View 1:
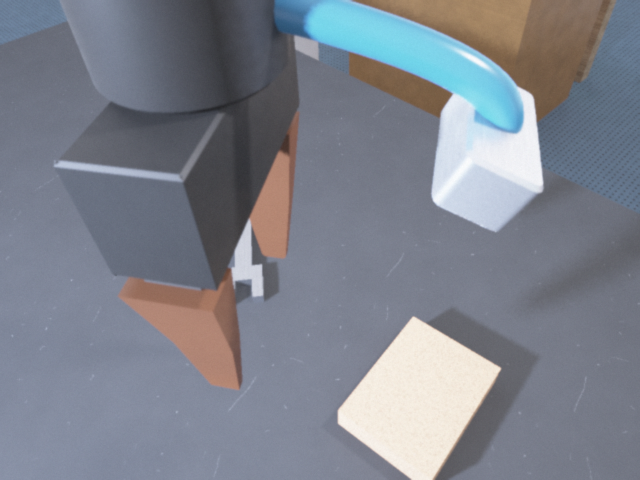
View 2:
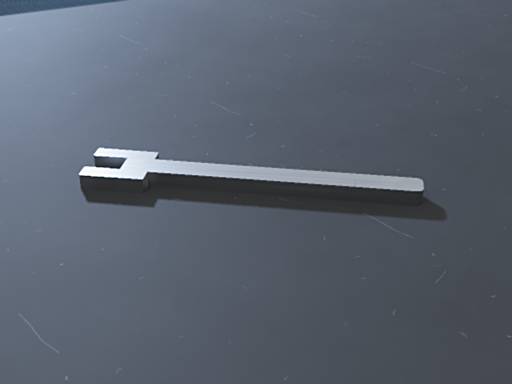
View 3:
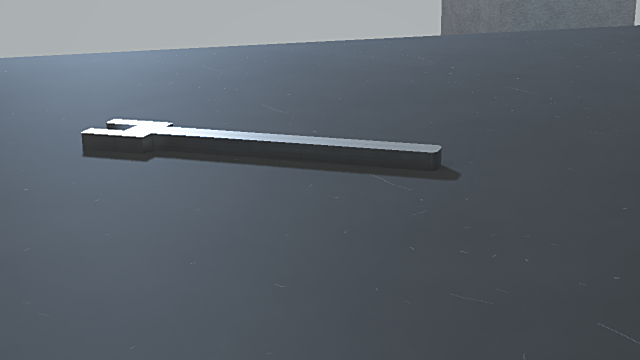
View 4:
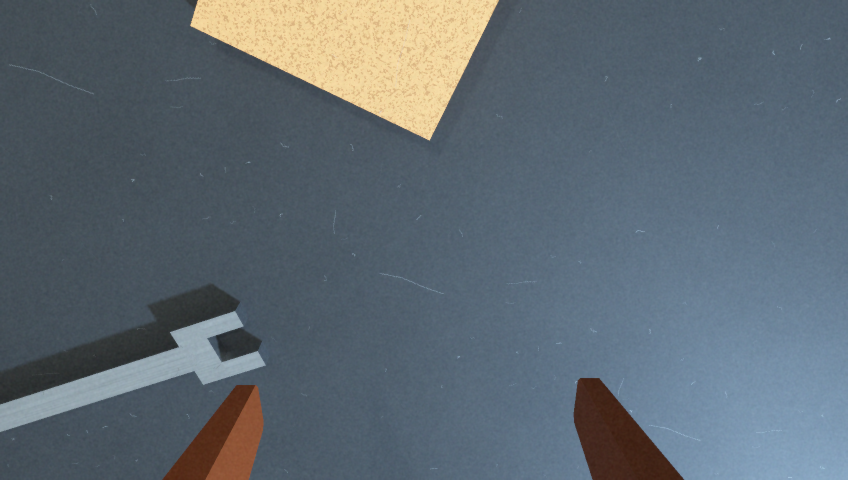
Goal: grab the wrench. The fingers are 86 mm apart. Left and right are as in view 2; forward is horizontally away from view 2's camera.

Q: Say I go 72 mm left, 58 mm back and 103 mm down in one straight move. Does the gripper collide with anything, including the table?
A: Yes.
